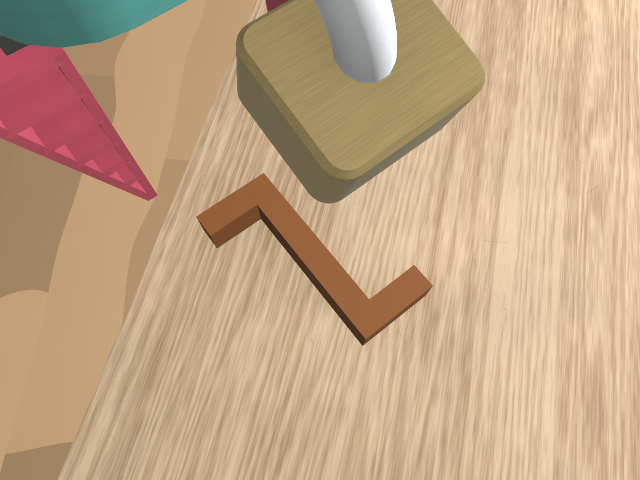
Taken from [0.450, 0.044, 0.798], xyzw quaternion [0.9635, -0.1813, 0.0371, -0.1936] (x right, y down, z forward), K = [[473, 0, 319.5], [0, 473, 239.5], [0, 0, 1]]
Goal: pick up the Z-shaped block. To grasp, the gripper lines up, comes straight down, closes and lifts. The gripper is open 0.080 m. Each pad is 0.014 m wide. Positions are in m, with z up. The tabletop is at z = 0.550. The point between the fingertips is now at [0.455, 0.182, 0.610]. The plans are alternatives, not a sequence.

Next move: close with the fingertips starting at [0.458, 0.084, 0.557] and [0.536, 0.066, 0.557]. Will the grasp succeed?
No

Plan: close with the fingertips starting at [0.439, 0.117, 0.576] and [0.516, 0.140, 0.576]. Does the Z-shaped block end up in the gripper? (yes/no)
no

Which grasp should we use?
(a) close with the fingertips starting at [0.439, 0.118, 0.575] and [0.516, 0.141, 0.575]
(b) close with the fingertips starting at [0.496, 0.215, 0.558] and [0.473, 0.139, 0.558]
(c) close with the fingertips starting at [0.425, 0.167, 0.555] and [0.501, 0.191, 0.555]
(c)

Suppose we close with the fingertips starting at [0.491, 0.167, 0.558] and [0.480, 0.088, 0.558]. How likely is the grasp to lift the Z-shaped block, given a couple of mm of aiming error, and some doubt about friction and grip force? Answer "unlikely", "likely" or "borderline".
unlikely

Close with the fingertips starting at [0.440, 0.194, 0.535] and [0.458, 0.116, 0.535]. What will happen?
A finger hits the table on the way in.
